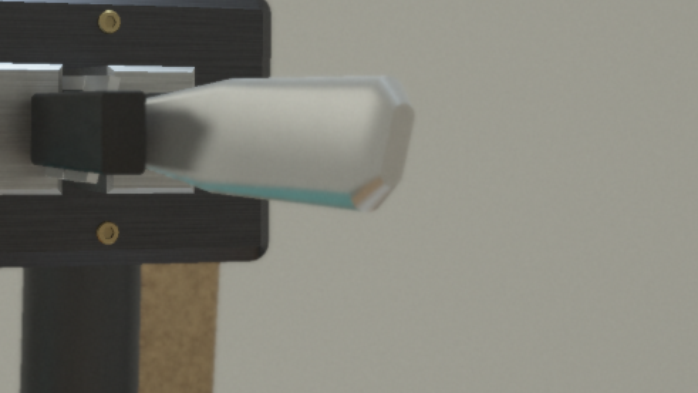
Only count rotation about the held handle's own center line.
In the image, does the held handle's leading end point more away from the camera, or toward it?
Toward
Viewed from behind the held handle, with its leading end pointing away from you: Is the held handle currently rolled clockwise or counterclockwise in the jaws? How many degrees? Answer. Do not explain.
13.4° counterclockwise
